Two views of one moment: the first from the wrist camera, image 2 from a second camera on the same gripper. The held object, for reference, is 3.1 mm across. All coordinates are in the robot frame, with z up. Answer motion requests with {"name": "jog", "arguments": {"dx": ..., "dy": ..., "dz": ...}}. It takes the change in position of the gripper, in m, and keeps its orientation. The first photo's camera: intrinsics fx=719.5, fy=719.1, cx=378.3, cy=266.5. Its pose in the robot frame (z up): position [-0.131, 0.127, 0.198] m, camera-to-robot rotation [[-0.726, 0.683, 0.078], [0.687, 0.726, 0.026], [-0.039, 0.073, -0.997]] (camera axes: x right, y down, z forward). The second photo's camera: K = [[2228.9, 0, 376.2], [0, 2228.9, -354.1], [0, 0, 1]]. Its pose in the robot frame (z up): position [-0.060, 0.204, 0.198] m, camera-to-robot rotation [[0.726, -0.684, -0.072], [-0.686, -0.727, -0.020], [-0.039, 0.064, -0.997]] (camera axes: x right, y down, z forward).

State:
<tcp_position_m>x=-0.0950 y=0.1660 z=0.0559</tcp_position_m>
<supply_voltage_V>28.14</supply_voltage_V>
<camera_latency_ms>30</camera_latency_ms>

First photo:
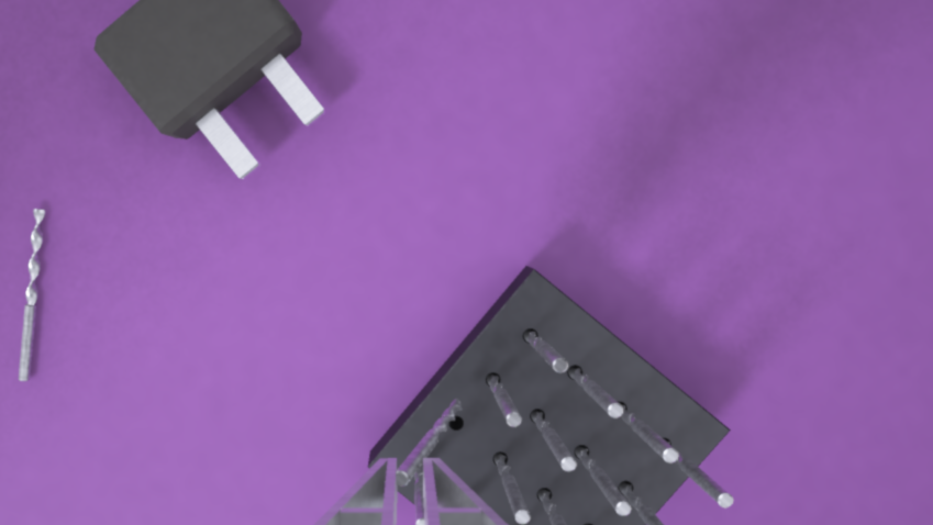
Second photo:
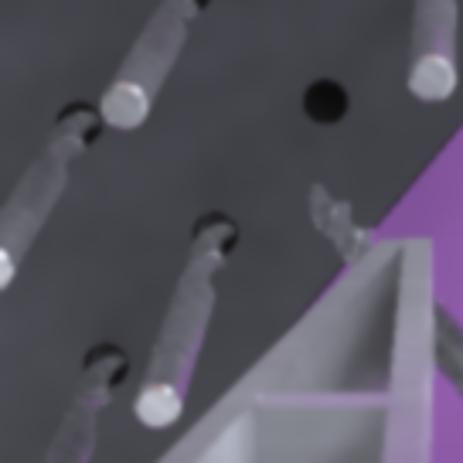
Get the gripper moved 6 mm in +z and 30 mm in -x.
{"name": "jog", "arguments": {"dx": -0.0300, "dy": 0.0000, "dz": 0.0060}}
